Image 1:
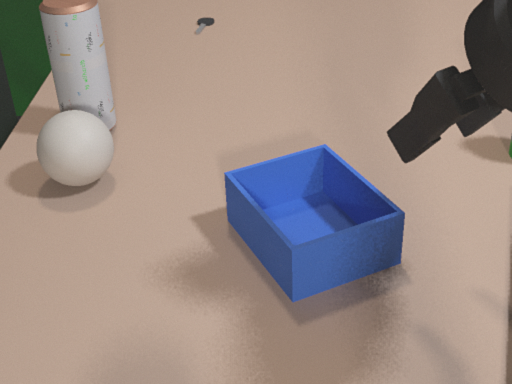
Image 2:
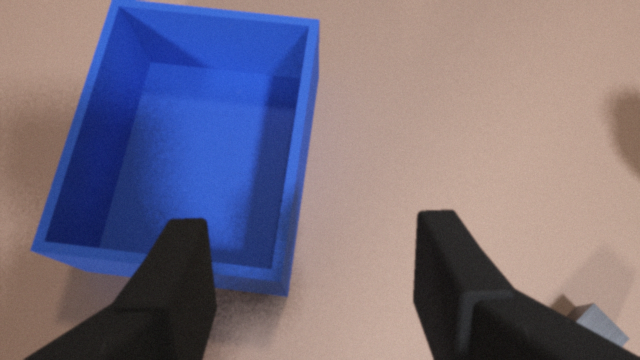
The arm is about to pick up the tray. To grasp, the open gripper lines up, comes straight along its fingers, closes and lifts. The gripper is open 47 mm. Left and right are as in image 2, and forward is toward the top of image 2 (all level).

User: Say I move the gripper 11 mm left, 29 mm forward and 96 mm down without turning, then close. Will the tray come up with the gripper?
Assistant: No.

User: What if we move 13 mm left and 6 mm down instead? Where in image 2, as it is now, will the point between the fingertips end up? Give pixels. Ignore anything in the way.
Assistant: (259, 266)

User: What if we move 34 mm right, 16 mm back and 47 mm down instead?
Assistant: (422, 339)

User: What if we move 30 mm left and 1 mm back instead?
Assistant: (186, 268)

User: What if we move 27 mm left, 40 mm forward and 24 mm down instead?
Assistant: (227, 147)

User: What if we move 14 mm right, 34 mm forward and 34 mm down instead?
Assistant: (359, 177)

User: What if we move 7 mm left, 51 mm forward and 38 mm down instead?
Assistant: (295, 132)

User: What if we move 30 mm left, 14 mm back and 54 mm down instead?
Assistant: (221, 335)
